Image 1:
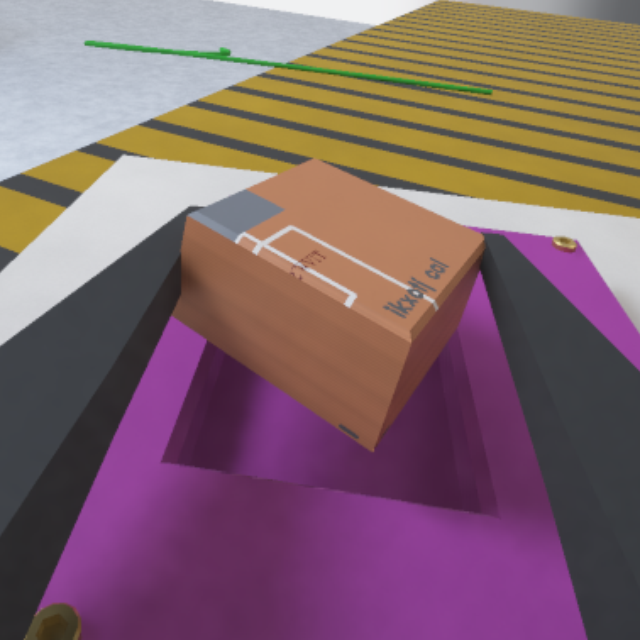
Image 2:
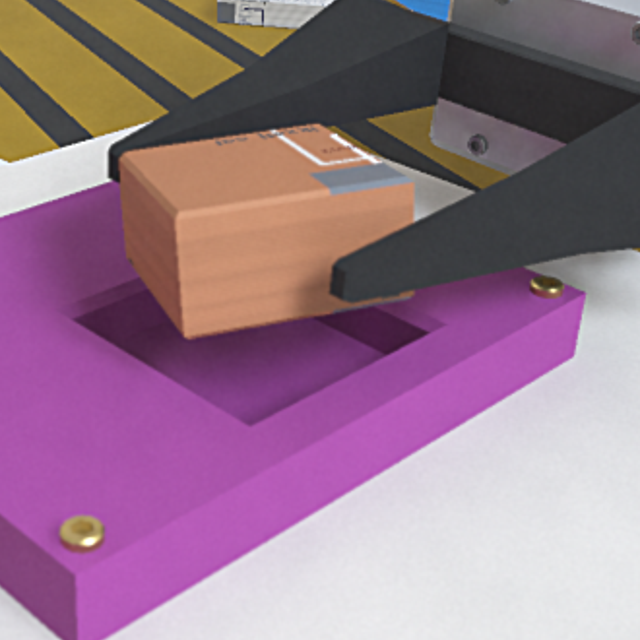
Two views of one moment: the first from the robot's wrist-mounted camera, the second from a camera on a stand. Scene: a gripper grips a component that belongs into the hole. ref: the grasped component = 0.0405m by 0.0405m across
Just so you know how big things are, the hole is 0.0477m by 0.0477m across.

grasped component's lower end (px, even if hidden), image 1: (322, 324)
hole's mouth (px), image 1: (334, 371)
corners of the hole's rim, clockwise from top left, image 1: (237, 284), (445, 313), (484, 504), (176, 454)
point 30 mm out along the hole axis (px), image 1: (353, 232)
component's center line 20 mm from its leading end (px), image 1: (348, 233)
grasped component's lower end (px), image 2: (261, 280)
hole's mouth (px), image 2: (250, 317)
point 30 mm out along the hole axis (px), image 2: (257, 166)
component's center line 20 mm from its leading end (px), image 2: (256, 174)
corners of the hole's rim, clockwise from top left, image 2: (70, 310), (250, 239), (432, 323), (250, 417)
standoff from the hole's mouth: 9.3 mm
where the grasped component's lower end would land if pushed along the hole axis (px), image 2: (259, 325)
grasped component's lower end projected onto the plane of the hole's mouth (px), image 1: (317, 364)
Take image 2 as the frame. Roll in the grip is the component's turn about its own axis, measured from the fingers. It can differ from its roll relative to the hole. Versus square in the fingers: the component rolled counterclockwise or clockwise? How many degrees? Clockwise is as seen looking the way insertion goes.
clockwise, 26°
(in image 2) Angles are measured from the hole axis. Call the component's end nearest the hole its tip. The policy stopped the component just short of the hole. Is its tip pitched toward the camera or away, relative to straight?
Its tip is pitched toward the camera.
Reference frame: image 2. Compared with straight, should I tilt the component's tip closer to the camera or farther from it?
Farther from the camera.
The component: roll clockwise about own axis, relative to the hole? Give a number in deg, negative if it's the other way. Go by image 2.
26
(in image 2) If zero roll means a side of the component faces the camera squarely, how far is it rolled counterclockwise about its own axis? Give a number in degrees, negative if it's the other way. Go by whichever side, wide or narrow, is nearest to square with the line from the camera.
18
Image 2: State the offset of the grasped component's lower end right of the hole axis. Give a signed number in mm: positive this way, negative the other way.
1.7
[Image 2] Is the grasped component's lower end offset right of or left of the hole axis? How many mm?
right, 1.7 mm
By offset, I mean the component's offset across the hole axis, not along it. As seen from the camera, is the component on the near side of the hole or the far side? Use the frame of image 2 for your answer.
near
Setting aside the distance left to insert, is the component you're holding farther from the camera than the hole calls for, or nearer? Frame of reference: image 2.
Nearer
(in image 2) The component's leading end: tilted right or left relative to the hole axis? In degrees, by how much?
right, 5°
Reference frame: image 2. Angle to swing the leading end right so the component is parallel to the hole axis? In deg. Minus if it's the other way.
-5
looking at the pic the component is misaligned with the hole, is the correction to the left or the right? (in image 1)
to the right
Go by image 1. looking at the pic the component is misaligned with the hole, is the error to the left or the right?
to the left
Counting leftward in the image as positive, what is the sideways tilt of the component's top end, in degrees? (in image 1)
-8°
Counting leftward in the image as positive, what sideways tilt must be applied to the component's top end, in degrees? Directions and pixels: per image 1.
8°
